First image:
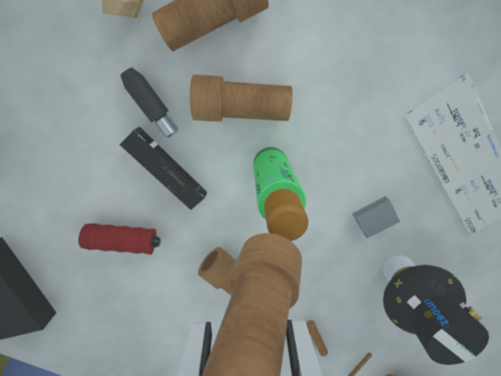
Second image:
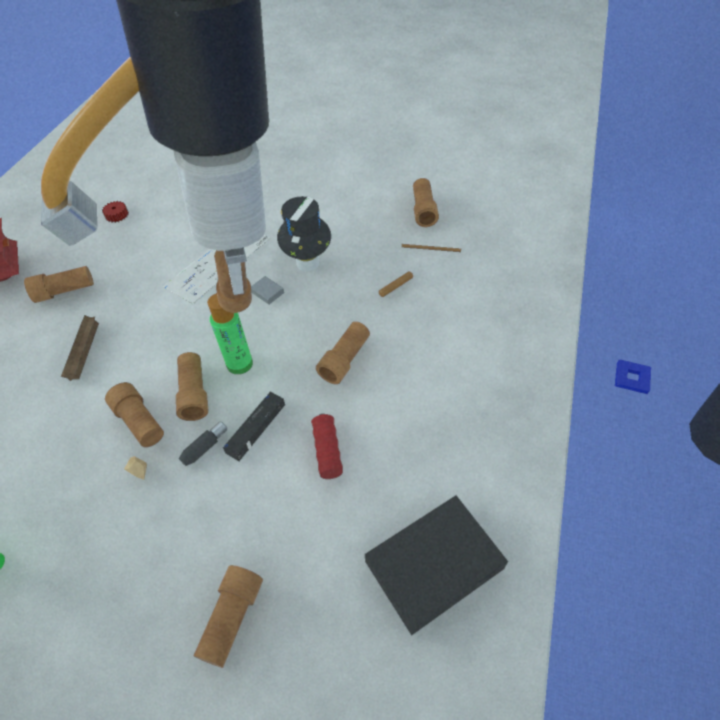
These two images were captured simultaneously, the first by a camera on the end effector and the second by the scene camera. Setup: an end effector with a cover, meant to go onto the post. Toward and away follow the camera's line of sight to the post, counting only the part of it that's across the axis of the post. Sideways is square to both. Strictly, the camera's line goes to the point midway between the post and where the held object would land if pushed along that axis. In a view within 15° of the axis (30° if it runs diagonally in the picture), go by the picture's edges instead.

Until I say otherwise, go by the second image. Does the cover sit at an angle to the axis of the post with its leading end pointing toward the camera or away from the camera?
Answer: Away

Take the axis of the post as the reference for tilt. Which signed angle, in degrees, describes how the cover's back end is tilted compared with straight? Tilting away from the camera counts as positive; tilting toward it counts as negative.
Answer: -15°

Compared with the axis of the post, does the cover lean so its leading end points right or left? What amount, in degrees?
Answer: 4° left

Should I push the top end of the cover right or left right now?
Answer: Left

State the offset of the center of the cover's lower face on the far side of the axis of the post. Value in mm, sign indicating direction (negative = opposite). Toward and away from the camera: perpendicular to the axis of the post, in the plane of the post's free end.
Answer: -8.4
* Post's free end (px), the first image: (288, 225)
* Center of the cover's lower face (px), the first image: (271, 257)
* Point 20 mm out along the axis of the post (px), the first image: (296, 253)
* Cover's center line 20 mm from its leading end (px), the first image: (262, 293)
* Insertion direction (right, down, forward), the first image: [-0.02, -0.38, 0.92]
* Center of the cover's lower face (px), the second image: (235, 298)
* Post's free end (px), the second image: (217, 299)
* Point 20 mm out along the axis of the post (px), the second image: (212, 282)
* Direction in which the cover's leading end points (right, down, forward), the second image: [-0.13, 0.41, 0.90]
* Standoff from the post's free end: 3.7 mm
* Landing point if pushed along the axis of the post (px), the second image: (235, 301)
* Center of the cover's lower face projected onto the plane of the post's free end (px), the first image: (270, 252)
